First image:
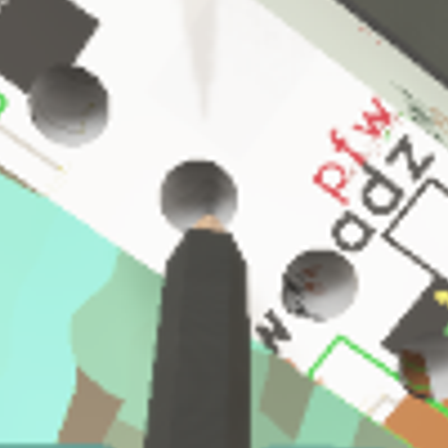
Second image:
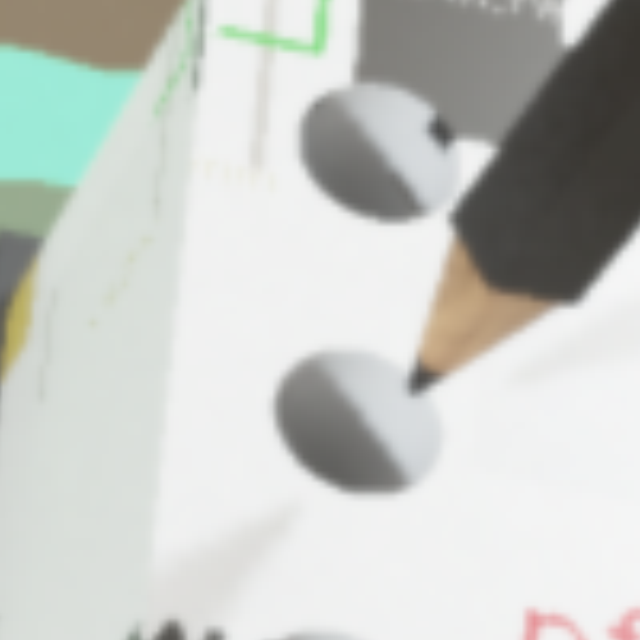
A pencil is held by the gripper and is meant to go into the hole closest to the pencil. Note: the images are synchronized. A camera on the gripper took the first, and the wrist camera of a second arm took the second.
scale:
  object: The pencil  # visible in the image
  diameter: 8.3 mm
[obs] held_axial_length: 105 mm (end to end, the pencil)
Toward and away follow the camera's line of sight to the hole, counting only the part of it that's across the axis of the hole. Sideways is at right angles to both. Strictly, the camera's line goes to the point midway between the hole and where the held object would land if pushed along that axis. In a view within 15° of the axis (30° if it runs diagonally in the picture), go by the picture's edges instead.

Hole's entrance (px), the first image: (198,198)
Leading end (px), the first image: (210,215)
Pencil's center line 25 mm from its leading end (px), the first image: (205,300)
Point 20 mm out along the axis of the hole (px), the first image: (193,261)
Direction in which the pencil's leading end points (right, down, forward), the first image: [-0.04, -0.53, 0.85]
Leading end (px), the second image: (414,389)
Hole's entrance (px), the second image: (358,421)
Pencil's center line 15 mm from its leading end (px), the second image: (533,235)
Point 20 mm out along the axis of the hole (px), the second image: (510,221)
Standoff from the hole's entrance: 5.8 mm
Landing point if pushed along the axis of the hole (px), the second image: (371,443)
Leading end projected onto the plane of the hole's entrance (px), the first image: (211,199)

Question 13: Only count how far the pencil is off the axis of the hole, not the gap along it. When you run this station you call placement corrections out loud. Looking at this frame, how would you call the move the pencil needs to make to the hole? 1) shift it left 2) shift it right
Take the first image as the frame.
1

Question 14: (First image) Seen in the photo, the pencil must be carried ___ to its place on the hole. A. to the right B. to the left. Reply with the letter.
B
